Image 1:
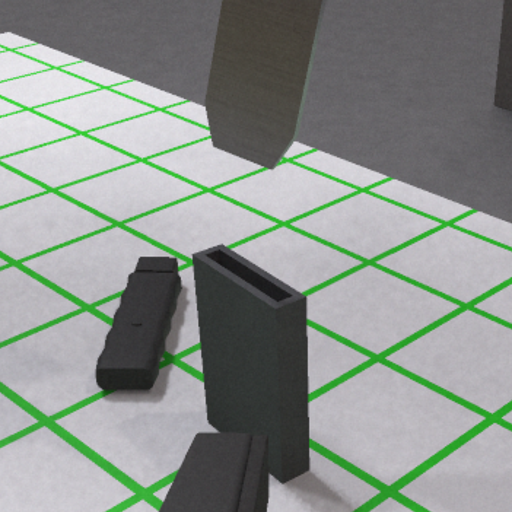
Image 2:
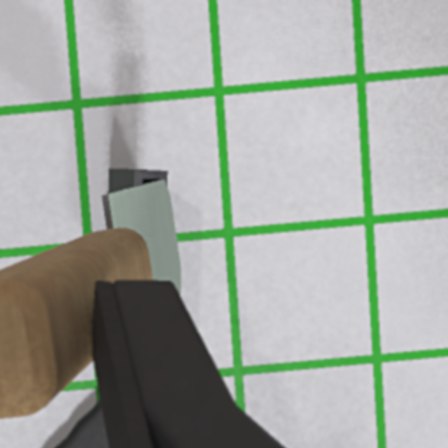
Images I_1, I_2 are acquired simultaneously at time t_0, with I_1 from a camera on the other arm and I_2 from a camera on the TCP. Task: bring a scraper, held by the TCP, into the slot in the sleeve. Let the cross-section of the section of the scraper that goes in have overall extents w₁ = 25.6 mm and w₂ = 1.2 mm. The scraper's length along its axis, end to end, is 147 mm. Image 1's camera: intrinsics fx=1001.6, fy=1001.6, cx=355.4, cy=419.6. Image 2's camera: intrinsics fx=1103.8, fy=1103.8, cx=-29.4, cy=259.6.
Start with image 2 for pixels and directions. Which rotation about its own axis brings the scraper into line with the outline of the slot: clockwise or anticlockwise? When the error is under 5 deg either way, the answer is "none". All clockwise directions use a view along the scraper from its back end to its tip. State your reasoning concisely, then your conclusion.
Across its tip, its midline runs from [169, 197] to [180, 270]
Matched to the slot, that would run from [176, 197] to [173, 271]
So it's rolled about 10° anticlockwise
Answer: Clockwise
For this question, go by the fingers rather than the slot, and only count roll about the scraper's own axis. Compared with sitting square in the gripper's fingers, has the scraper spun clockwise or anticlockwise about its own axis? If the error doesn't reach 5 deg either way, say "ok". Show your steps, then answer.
Across its tip, its midline runs from [169, 197] to [180, 270]
Square in the fingers, that would run from [176, 197] to [173, 271]
So it's rolled about 11° anticlockwise
Answer: Anticlockwise
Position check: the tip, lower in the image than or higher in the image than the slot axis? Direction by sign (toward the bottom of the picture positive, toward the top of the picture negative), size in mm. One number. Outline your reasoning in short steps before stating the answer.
Tip at [174, 234], slot at [149, 235]
Gap along the axis ≈ 28.8 mm
Pushed straight in, it lands at [153, 226]
Its miss has a component of 8.6 px toward the top of the picture
Scale that way ≈ 3.93 px/mm
Offset = 8.6 / 3.93 = 2.2 mm
Answer: -2.2
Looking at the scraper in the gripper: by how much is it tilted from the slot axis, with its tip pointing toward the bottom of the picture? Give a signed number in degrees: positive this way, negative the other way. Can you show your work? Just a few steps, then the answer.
Tip at [174, 234]
50 mm back along its center line: [140, 256]
If it were straight, that would be at [227, 252]
The difference has a component of 5.2 px toward the bottom of the picture
At about 5.41 px/mm, that's 5.2 / 5.41 = 1.0 mm
Its back end leans asin(1.0 / 50) = 1° that way, so its tip points toward the top of the picture
Answer: -1
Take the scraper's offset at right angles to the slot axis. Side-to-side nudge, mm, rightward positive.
-1.1 mm
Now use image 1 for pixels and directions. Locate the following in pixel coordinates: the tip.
[242, 158]
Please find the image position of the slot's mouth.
[247, 274]
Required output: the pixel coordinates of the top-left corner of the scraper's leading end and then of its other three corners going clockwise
[213, 146], [215, 146], [272, 169], [270, 169]
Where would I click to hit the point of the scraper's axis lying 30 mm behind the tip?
[271, 7]
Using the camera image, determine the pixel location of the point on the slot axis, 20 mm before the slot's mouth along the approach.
[242, 192]
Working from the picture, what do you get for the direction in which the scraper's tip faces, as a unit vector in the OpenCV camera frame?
[-0.23, 0.89, 0.39]
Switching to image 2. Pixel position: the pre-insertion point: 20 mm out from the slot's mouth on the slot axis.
[163, 241]
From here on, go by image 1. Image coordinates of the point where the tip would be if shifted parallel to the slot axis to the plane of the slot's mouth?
[249, 279]
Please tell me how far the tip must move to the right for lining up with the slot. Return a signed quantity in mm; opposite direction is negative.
-0.4
